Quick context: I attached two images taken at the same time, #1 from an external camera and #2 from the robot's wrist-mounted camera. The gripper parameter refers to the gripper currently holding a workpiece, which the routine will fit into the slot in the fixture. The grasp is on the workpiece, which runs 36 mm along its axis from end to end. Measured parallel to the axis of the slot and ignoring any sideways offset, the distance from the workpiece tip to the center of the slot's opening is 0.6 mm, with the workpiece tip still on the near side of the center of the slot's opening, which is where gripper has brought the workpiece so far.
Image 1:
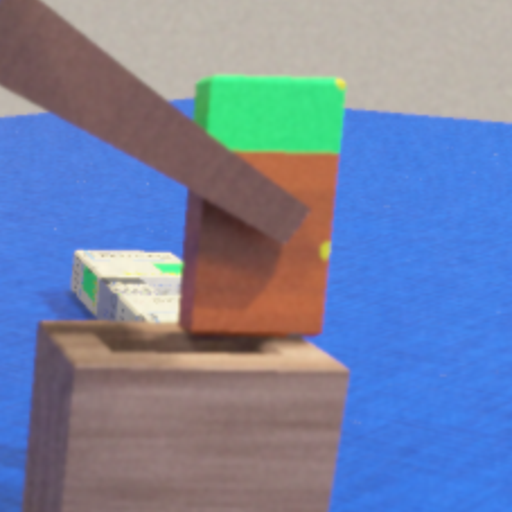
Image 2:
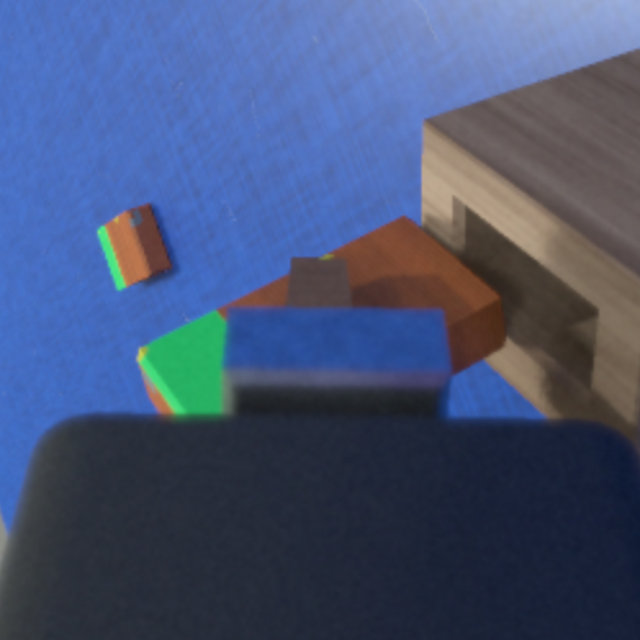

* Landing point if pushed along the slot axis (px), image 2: [462, 274]

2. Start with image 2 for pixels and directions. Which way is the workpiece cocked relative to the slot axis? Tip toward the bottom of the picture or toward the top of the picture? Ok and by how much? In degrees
6 deg up
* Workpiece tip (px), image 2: [458, 275]

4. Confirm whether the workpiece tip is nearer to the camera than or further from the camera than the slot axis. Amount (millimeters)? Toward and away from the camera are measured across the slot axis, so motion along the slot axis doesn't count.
9 mm further

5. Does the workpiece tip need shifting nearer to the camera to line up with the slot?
Yes
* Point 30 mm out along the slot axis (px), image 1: [210, 128]
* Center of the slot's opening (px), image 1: [185, 342]
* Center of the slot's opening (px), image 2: [518, 297]
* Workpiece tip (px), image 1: [247, 334]
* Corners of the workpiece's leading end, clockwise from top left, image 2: [413, 220], [502, 296], [506, 335], [418, 257]
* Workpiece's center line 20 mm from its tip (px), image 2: [307, 356]
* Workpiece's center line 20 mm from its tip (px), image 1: [260, 193]

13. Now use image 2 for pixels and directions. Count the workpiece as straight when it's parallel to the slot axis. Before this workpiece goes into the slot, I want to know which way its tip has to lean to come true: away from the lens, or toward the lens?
Away from the lens

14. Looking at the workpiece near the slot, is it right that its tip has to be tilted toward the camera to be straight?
No
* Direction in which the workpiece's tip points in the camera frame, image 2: [0.85, -0.39, 0.36]
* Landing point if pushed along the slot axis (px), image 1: [247, 338]
